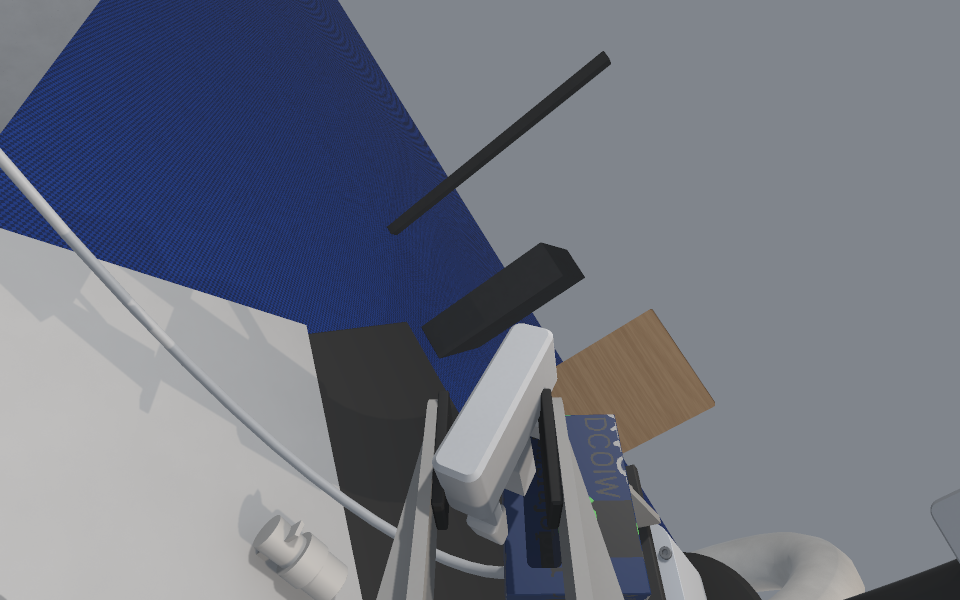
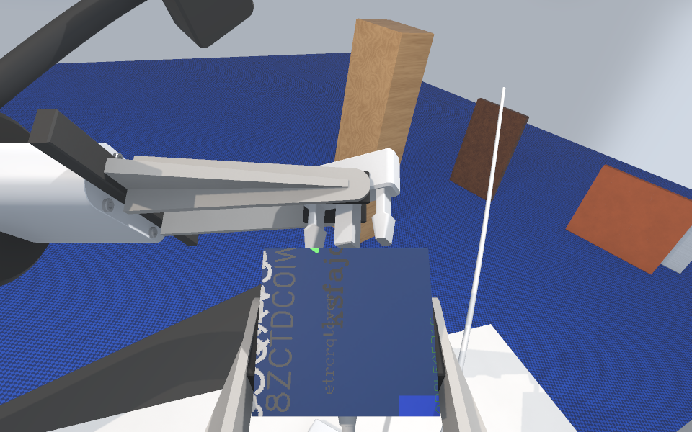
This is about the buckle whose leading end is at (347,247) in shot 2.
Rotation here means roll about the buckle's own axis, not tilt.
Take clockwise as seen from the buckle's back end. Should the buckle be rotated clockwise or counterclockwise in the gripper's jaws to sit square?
counterclockwise
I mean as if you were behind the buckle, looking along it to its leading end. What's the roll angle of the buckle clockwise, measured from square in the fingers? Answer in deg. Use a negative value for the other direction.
27
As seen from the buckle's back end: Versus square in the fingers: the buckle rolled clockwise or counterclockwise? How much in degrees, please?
27° clockwise
